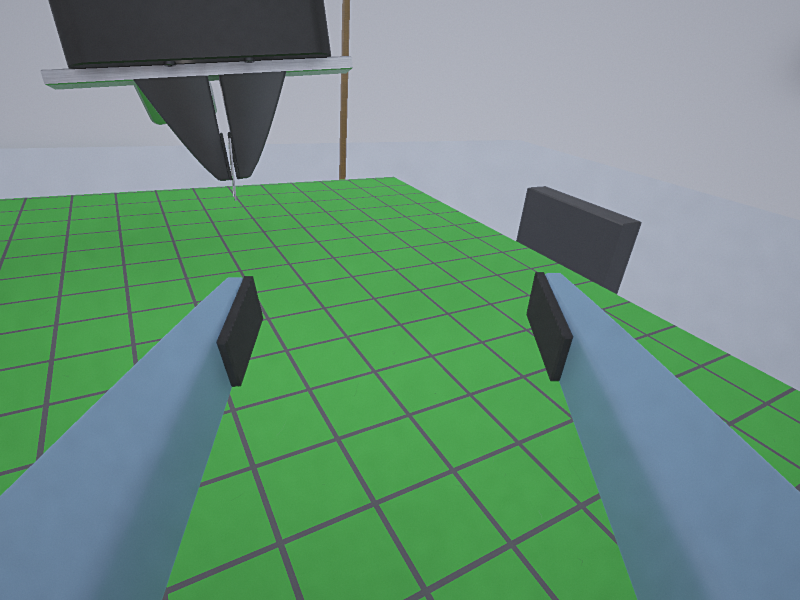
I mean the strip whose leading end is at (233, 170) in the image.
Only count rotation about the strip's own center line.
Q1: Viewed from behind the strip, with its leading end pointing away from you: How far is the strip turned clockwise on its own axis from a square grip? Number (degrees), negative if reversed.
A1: -6
